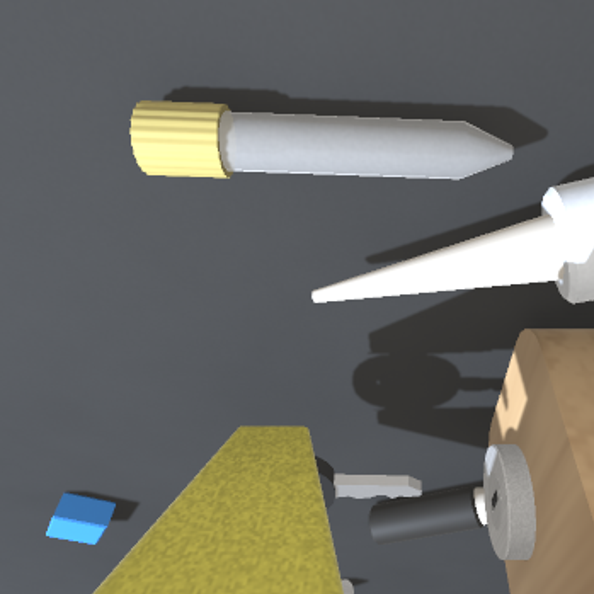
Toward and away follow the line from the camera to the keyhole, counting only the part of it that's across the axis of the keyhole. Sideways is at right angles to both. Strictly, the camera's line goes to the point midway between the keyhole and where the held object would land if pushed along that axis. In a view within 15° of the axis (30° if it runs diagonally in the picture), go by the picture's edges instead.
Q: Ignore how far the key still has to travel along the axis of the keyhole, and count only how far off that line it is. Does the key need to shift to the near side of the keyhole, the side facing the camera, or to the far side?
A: far
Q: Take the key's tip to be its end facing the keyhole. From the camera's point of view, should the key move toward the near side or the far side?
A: Toward the far side.
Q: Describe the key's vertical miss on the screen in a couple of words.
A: Too far up
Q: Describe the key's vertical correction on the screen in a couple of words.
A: Move it down
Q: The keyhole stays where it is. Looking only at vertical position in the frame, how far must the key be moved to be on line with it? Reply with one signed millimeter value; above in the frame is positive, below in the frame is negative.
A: -2.4 mm
